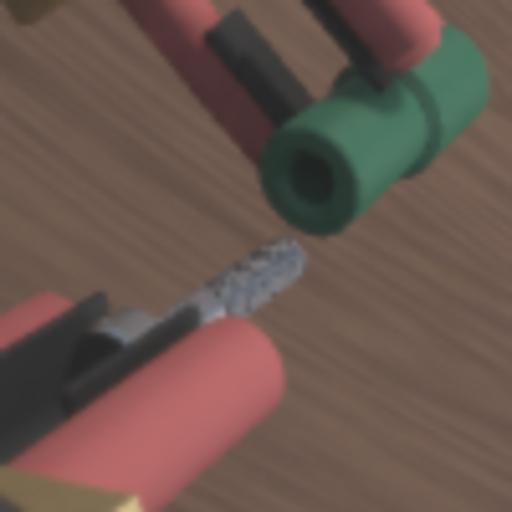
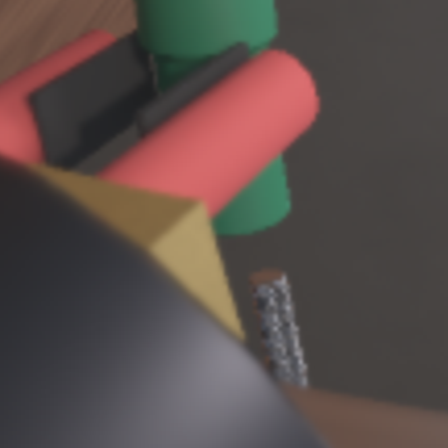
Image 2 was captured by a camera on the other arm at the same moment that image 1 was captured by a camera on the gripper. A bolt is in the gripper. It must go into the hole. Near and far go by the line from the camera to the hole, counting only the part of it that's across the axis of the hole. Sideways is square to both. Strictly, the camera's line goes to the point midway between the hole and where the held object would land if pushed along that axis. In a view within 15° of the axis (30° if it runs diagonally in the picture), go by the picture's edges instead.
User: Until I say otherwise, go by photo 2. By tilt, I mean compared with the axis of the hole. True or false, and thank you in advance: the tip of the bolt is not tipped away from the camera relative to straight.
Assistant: False
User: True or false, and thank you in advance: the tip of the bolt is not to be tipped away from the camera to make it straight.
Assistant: True
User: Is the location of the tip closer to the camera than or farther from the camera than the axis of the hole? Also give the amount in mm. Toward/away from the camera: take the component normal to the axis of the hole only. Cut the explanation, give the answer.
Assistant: 4.0 mm farther
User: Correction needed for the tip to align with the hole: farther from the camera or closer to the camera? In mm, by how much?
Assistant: 4.0 mm closer
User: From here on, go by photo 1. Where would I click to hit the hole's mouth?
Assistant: [307, 183]
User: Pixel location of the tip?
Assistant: [286, 257]
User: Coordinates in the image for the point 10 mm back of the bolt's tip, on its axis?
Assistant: [239, 290]
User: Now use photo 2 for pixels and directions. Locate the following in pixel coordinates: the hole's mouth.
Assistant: [236, 212]
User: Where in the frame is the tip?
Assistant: [267, 276]
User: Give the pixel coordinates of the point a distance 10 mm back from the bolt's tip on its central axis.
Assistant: [281, 347]
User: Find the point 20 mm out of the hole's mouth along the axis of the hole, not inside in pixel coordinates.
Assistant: [267, 355]
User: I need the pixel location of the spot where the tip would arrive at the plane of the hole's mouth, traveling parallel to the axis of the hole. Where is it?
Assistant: [251, 197]
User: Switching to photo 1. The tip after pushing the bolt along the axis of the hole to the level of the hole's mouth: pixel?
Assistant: [329, 218]
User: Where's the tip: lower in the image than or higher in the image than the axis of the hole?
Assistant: lower
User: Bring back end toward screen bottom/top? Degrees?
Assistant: Toward screen bottom, 5°
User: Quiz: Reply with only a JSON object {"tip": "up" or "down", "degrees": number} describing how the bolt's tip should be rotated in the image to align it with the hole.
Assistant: {"tip": "up", "degrees": 5}
